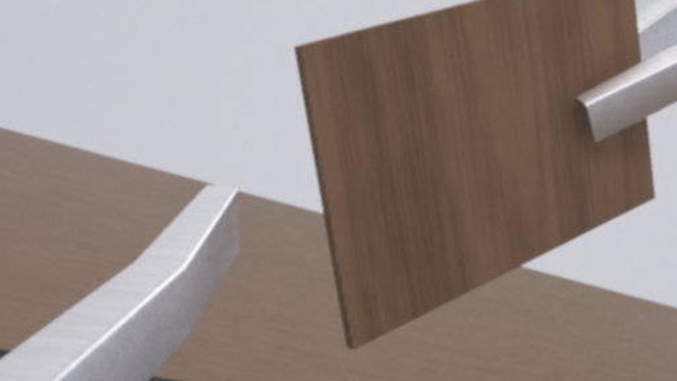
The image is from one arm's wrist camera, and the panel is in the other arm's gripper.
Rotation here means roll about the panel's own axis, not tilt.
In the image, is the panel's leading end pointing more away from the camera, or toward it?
toward
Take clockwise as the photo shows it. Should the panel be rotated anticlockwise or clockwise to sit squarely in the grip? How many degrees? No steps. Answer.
clockwise, 15°
